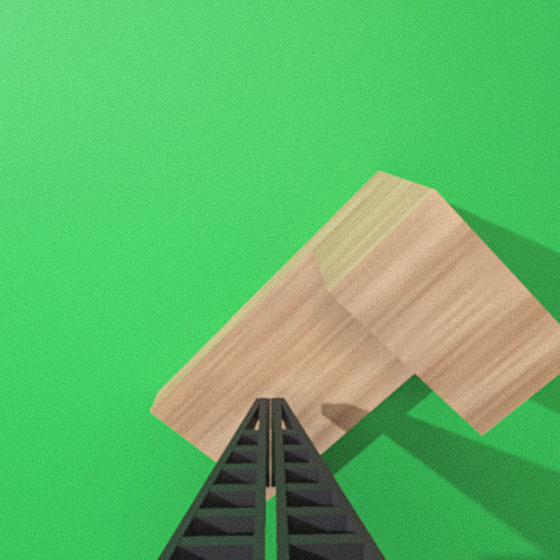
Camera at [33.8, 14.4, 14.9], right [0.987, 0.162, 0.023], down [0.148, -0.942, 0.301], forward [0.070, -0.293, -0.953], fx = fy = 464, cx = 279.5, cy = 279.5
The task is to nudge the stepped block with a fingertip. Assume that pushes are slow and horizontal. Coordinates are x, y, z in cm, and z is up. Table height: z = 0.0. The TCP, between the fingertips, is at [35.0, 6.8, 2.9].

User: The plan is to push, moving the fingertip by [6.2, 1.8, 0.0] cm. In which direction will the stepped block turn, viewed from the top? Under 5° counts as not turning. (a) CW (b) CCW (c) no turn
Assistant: b

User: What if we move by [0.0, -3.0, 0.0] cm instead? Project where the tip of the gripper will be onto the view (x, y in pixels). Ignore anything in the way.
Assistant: [255, 485]

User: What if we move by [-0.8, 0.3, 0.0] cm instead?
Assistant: [244, 392]

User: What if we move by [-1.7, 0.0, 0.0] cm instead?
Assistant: [214, 396]
